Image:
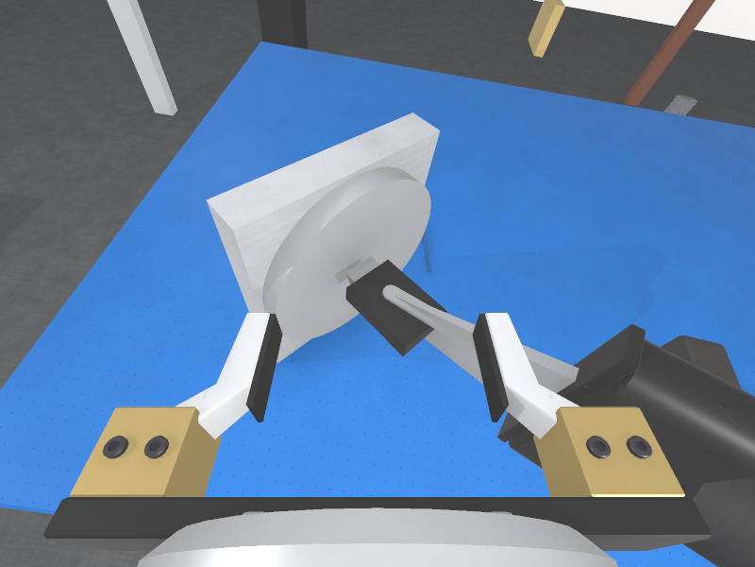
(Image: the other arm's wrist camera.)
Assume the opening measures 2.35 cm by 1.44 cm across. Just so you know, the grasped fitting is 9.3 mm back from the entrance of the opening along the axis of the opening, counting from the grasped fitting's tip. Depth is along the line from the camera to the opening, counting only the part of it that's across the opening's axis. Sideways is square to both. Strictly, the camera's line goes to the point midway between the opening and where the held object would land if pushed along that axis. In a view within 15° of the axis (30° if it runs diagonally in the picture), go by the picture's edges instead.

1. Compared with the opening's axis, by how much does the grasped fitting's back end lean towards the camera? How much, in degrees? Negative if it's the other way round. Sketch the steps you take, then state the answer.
If it were straight, the grasped fitting would be seen about 65° from end-on
It's seen about 64° from end-on
Its back end leans 65 - 64 = 1° towards the camera, so its tip points away from the camera
Final answer: 1
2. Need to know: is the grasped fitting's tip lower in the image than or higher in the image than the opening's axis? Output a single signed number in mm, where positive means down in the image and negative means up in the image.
-5.3
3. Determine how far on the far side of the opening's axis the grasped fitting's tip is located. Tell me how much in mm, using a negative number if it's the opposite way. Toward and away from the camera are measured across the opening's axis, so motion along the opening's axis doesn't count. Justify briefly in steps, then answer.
Tip at (357, 270), opening at (348, 272)
Gap along the axis ≈ 9.3 mm
Pushed straight in, it lands at (348, 261)
Its miss has a component of 7.0 px towards the camera
Scale that way ≈ 0.65 px/mm
Offset = 7.0 / 0.65 = 10.8 mm
Final answer: -10.8
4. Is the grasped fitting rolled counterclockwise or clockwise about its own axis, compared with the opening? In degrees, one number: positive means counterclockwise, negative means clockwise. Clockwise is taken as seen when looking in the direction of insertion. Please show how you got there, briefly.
Across its tip, its midline runs from (345, 278) to (369, 262)
Matched to the opening, that would run from (345, 278) to (369, 262)
So it's rolled about 0°
Final answer: 0
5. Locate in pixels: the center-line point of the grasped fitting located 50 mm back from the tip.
(412, 321)
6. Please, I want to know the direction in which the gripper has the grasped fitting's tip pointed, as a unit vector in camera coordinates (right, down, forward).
[-0.68, -0.63, 0.38]
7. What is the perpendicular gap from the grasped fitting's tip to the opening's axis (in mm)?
12.0 mm
